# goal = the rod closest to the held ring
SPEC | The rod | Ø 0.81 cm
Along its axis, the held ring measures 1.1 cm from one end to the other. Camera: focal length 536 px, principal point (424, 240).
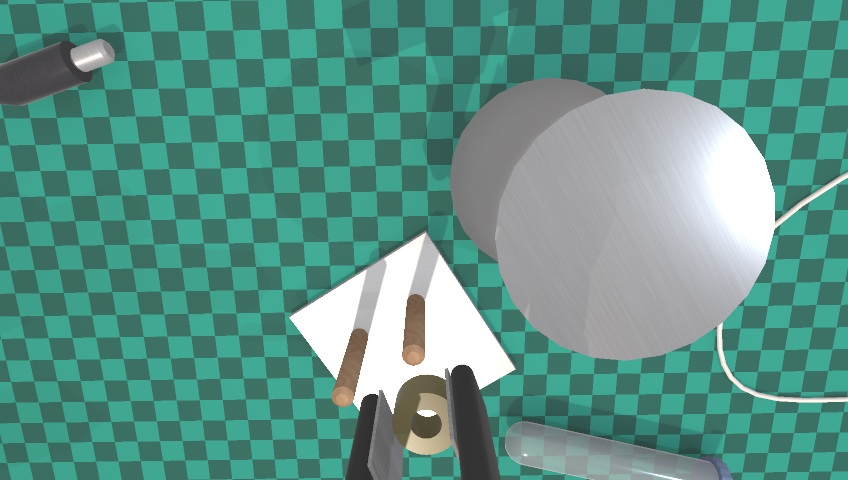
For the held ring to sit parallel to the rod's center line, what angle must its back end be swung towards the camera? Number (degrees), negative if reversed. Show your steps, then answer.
If it were straight, the held ring would be seen about 31° from end-on
It's seen about 29° from end-on
Its back end leans 31 - 29 = 2° closer to the camera, so its leading end points farther from the camera
Answer: -2

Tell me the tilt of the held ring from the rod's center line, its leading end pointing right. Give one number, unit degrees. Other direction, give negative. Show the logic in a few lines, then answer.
Leading end at (427, 403)
10 mm back along its center line: (426, 421)
If it were straight, that would be at (427, 423)
The difference has a component of 1.5 px left
At about 3.72 px/mm, that's 1.5 / 3.72 = 0.4 mm
Its back end leans asin(0.4 / 10) = 2° that way, so its leading end points right
Answer: 2

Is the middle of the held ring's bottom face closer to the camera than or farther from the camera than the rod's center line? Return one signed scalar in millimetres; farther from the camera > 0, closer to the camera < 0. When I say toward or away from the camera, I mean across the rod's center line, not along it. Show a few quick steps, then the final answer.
Leading end at (427, 403), rod at (413, 357)
Gap along the axis ≈ 31.9 mm
Pushed straight on, it lands at (426, 352)
Its miss has a component of 4.9 px closer to the camera
Scale that way ≈ 2.65 px/mm
Offset = 4.9 / 2.65 = 1.8 mm
Answer: -1.8
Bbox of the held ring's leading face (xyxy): [396, 374, 458, 431]
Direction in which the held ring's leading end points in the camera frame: [0.04, -0.21, 0.98]
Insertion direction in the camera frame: [0.00, -0.25, 0.97]
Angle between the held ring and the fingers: 3°
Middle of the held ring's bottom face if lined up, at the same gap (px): (411, 408)
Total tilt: 3°
